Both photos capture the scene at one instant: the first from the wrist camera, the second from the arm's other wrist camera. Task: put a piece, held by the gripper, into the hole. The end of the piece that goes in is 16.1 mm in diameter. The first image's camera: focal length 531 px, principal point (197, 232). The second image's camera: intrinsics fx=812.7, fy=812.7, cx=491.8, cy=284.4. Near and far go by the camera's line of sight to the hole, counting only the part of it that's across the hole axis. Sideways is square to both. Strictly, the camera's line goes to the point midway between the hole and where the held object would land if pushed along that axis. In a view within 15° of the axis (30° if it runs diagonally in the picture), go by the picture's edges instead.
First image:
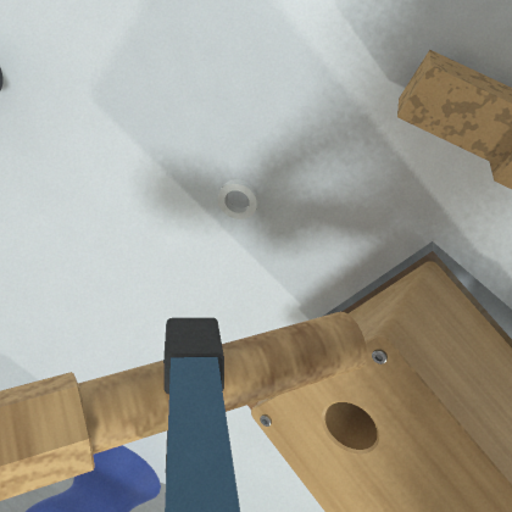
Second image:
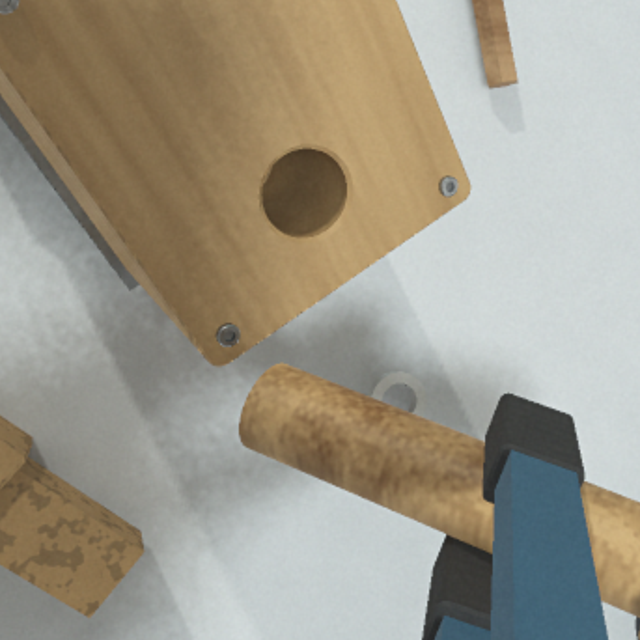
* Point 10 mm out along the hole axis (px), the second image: (330, 206)
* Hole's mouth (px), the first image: (349, 427)
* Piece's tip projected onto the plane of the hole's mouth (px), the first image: (361, 323)
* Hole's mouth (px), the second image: (307, 194)
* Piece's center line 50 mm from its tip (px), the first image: (176, 391)
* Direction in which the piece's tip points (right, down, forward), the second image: [-0.91, -0.30, 0.28]
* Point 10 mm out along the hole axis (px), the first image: (338, 446)
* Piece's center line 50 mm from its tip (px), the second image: (525, 511)
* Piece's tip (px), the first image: (347, 340)
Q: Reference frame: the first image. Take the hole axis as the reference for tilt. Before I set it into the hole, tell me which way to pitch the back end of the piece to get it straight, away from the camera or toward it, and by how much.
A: Toward the camera by 16.6°
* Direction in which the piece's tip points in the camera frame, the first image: [0.93, -0.18, 0.33]
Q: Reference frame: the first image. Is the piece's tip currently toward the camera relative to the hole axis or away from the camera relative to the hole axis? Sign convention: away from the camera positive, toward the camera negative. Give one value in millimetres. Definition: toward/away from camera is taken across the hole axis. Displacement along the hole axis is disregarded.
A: -35
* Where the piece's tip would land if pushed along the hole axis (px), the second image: (245, 382)
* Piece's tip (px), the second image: (267, 405)
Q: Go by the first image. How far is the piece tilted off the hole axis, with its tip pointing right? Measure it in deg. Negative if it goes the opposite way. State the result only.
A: +30.1
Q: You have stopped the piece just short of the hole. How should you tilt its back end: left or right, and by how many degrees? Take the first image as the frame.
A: Right, 30.1°
